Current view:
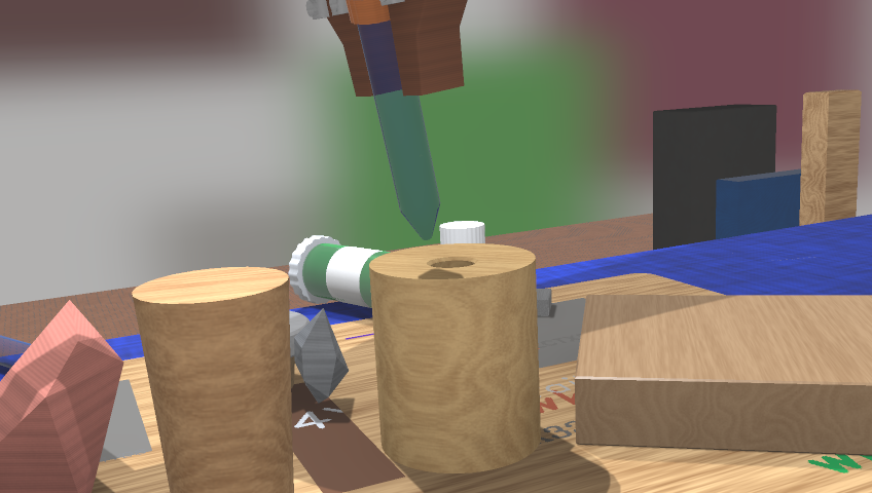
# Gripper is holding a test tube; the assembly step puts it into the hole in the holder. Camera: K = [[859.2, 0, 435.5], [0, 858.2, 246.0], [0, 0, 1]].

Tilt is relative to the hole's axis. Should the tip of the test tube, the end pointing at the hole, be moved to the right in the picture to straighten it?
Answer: No
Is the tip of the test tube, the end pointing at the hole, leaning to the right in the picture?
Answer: Yes
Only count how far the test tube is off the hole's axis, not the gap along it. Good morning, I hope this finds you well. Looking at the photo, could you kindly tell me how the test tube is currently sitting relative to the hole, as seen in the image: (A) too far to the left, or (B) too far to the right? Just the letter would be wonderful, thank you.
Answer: A
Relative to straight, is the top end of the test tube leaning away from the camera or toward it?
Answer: It leans 19 degrees toward the camera.
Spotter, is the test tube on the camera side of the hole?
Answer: Yes
